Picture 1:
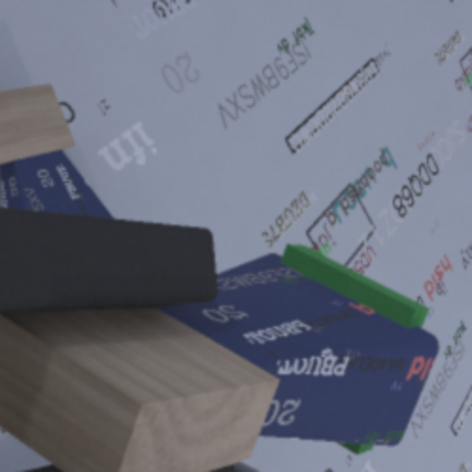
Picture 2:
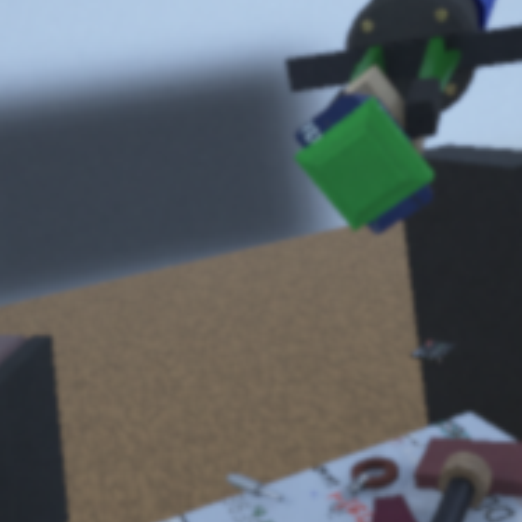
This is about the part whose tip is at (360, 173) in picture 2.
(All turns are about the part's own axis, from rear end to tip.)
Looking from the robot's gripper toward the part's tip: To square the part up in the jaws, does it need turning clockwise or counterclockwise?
Counterclockwise
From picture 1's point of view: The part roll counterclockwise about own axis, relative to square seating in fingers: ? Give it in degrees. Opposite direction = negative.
-29.5
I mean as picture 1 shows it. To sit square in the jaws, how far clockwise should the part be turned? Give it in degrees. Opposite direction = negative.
-29.5
